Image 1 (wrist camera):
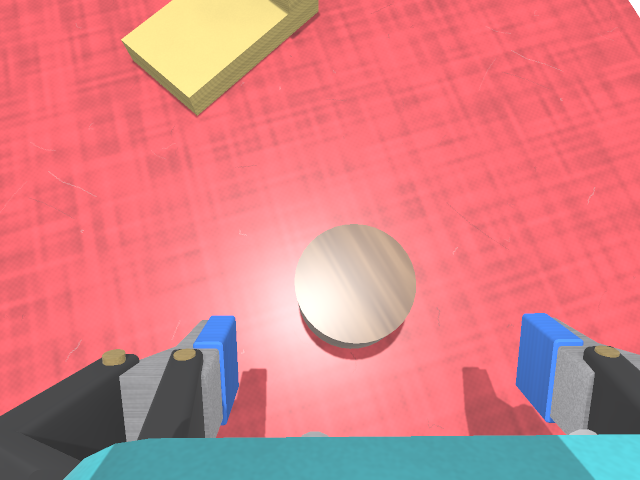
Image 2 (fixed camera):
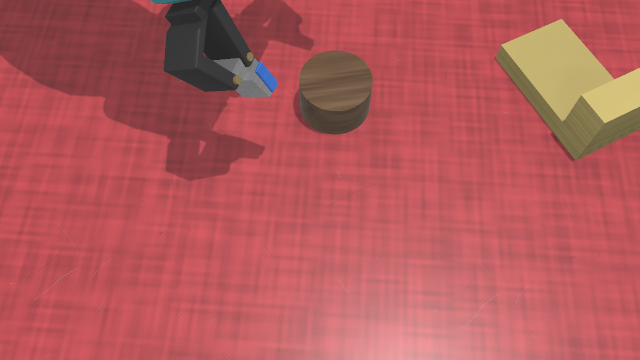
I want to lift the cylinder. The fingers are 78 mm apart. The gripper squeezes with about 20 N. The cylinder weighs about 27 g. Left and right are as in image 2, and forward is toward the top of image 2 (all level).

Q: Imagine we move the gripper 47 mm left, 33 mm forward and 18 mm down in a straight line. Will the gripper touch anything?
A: No.
